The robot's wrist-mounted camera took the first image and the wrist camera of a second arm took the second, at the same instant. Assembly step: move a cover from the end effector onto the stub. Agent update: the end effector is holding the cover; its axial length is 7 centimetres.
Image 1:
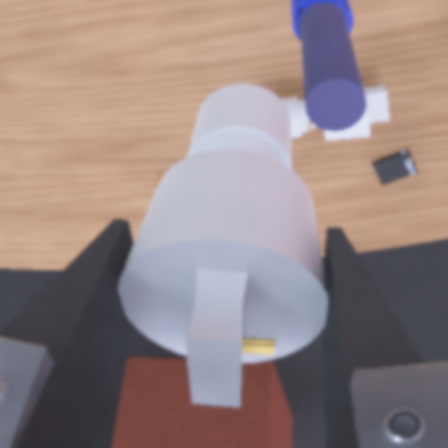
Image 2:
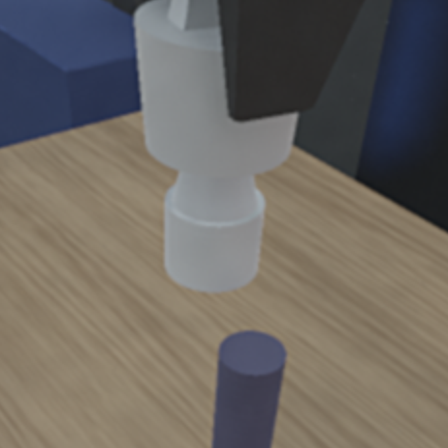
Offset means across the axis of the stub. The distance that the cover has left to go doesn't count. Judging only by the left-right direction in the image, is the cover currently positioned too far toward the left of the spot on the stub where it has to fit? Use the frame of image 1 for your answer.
Yes

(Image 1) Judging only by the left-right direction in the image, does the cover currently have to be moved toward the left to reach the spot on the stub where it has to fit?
No

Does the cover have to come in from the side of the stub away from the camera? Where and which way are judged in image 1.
No

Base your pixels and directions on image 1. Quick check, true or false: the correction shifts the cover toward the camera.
False

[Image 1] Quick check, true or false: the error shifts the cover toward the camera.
True
